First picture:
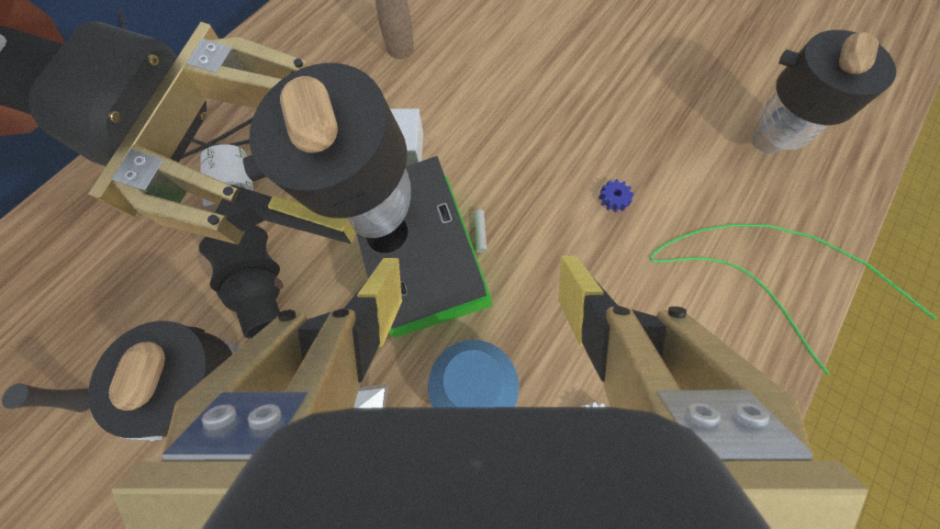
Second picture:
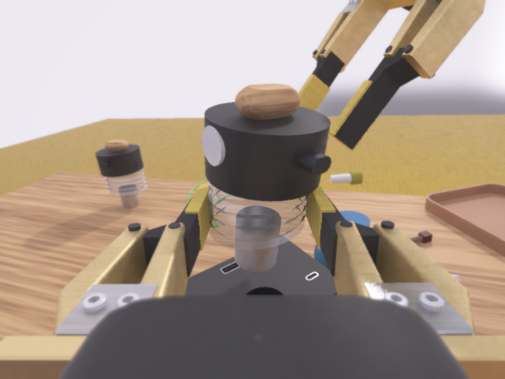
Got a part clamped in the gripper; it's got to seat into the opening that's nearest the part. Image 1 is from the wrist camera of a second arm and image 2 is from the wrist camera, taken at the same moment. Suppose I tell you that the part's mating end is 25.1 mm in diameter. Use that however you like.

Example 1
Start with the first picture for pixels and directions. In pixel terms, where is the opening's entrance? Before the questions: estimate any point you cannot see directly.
(386, 233)
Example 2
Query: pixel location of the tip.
(385, 207)
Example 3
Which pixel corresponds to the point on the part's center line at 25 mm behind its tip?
(370, 189)
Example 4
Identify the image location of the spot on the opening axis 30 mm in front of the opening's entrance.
(372, 213)
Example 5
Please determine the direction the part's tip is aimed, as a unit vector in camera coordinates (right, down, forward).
[0.13, 0.26, 0.96]
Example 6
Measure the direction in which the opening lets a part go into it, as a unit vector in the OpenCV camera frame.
[0.10, 0.33, 0.94]
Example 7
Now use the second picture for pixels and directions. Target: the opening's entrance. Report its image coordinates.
(264, 303)
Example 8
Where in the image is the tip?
(255, 258)
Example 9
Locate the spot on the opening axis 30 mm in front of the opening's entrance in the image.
(264, 266)
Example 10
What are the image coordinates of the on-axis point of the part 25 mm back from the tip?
(258, 223)
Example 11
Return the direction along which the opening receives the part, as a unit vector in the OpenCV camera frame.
[0.02, 0.89, 0.46]
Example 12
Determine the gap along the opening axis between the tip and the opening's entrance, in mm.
30.5
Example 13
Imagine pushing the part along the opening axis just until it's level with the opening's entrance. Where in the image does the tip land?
(256, 295)
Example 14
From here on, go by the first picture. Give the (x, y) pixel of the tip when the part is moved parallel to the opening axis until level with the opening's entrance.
(398, 228)
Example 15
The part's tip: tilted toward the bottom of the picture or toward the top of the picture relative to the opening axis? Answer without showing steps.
up
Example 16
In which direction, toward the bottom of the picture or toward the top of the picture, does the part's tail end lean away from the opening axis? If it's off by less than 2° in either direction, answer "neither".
down
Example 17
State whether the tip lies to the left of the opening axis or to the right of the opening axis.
right
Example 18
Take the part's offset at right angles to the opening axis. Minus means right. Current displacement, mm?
-8.0 mm
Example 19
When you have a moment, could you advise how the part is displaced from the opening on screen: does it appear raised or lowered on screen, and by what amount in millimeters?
Raised, 3.3 mm
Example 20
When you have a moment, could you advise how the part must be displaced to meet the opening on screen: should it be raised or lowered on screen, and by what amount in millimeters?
Lowered, 3.3 mm
